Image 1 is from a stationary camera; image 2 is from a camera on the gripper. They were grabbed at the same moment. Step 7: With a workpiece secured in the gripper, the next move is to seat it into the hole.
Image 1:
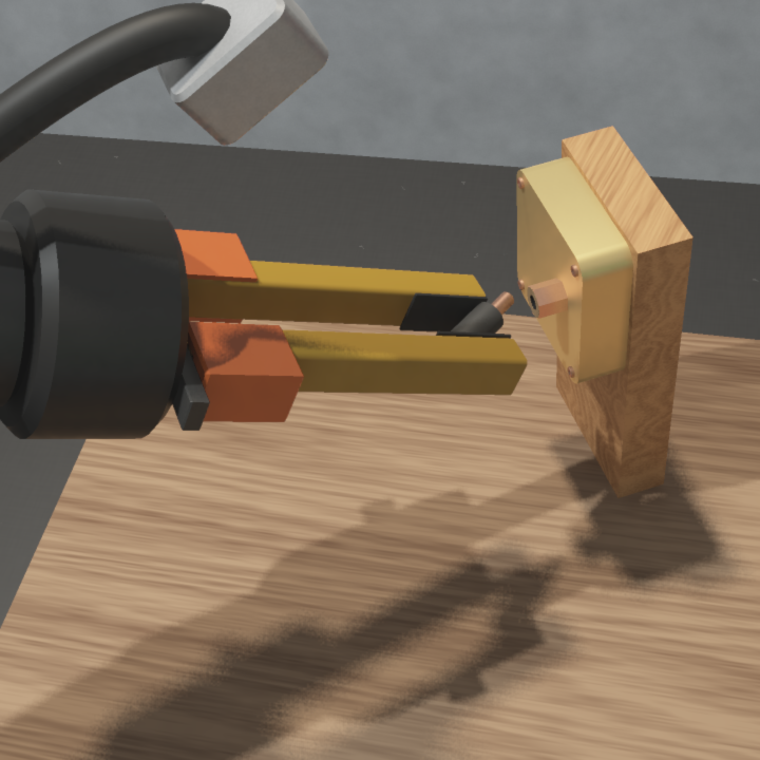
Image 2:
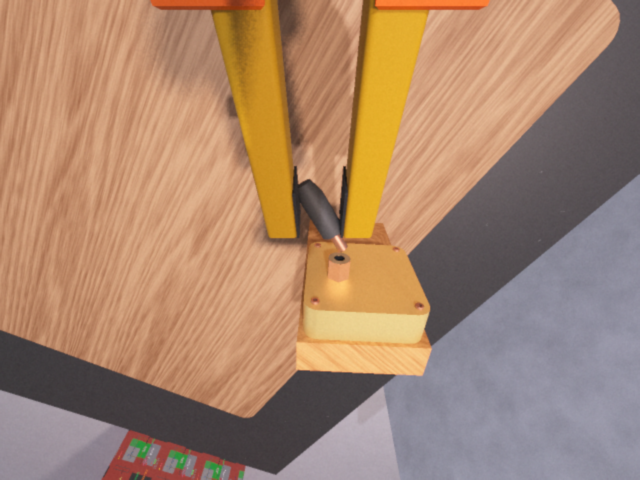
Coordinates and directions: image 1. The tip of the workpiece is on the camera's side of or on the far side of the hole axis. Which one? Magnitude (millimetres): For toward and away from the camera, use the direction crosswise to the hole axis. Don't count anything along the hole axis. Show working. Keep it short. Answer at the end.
Image 1: tip at [509, 296], hole at [533, 302]
Image 2: tip at [343, 249], hole at [339, 258]
Let g be the gap along the axis, d the offset away from image 1's camera, and s the offset downward in image 1
s ≈ -4.3 mm
In image 1 it looks 7.6 mm out along the axis: 0.96 g + 0.26 d = 7.6
In image 2 it looks 1.6 mm across the axis (right is positive): 0.6 d - 0.8 s = 1.6
Solving: g = 8.7 mm, d = -3.1 mm
Final answer: Camera's side, 3.1 mm
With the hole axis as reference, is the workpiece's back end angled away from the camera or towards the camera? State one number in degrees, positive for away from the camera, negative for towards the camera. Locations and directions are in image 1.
-23
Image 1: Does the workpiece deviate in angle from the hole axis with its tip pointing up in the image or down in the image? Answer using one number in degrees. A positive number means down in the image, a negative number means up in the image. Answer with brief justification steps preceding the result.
Tip at [509, 296]
20 mm back along its center line: [475, 330]
If it were straight, that would be at [456, 312]
The difference has a component of 22.4 px down in the image
At about 2.85 px/mm, that's 22.4 / 2.85 = 7.9 mm
Its back end leans asin(7.9 / 20) = 23° that way, so its tip points up in the image
Final answer: -23
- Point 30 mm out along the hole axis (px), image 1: [454, 325]
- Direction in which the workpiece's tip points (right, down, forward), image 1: [0.64, -0.61, 0.48]
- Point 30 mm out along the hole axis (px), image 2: [344, 204]
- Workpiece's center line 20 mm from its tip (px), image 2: [323, 216]
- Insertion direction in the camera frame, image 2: [-0.05, 0.87, 0.49]
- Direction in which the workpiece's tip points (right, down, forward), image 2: [0.49, 0.76, 0.42]
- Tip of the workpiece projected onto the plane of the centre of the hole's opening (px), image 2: [342, 263]
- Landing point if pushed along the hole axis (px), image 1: [532, 290]
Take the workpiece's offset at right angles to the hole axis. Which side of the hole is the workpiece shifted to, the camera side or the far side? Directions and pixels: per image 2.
The camera side, 5.0 mm.
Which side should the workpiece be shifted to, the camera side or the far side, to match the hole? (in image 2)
The far side, 5.0 mm.
